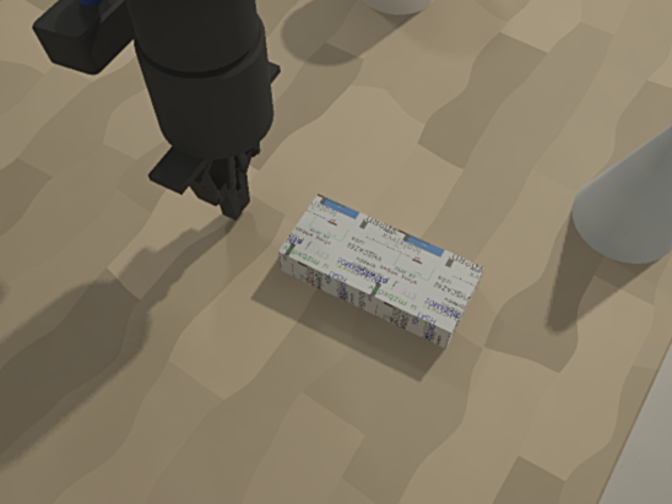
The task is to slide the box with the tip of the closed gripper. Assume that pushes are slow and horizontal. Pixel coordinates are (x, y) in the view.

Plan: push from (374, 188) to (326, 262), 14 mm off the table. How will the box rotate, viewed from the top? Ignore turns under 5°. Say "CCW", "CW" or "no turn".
CCW

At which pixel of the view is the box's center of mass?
(380, 269)

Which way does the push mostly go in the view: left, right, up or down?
down
